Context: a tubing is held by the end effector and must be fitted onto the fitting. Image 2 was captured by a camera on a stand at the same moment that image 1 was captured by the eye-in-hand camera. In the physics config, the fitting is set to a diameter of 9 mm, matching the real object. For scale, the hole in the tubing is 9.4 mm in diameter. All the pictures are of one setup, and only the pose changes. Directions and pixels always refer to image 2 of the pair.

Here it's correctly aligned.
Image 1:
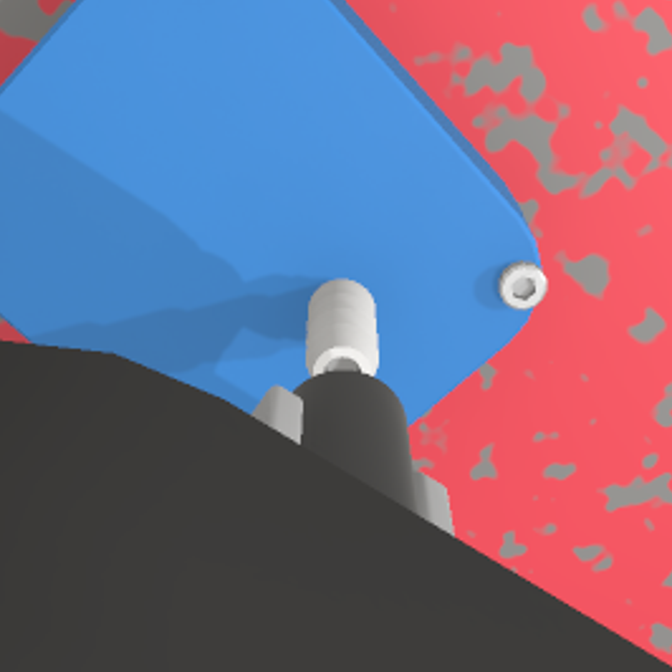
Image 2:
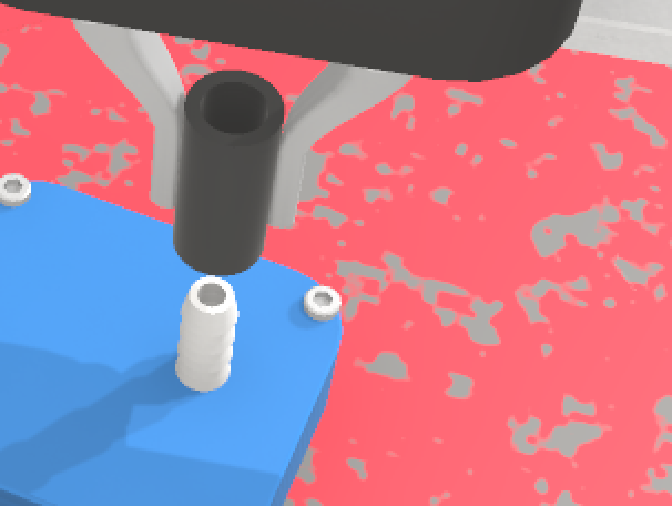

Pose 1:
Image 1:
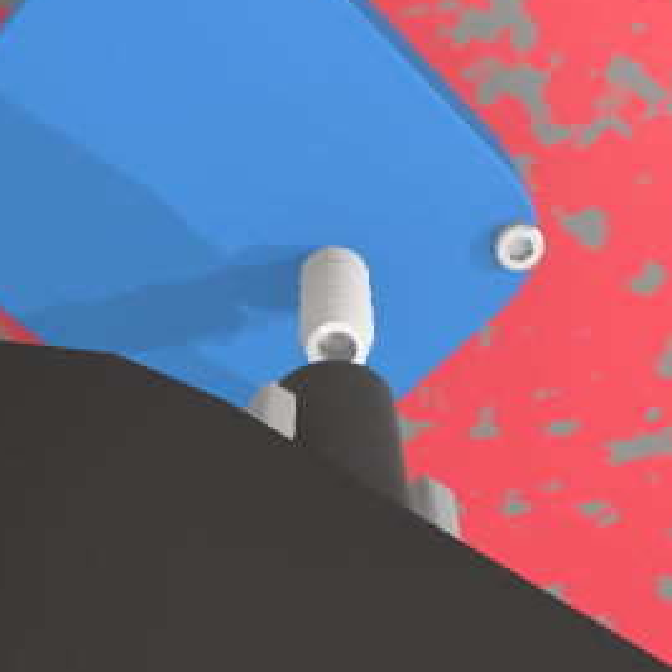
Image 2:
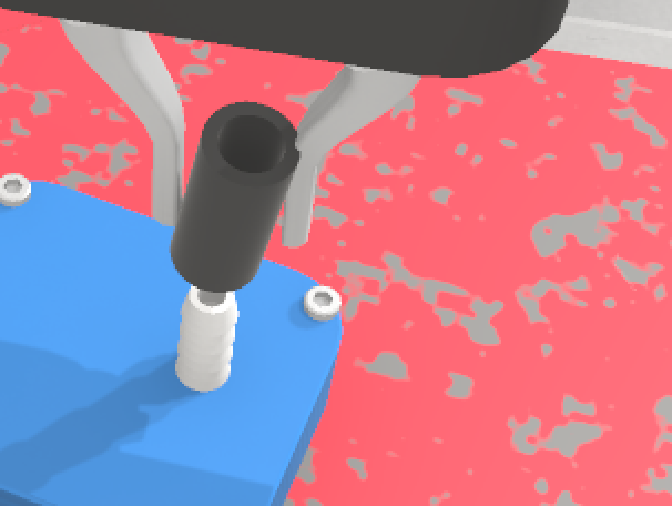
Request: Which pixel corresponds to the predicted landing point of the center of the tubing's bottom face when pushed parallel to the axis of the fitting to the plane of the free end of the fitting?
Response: (209, 302)

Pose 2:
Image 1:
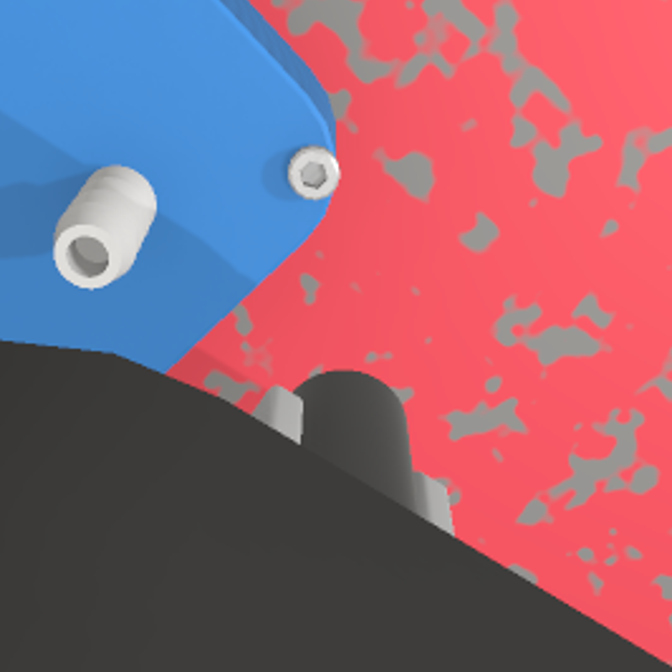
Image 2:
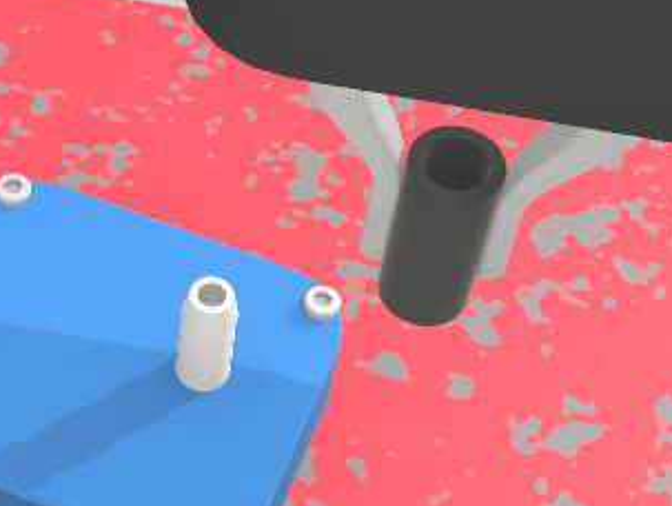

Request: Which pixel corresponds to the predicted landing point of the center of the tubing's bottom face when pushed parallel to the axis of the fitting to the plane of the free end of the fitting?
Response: (414, 321)
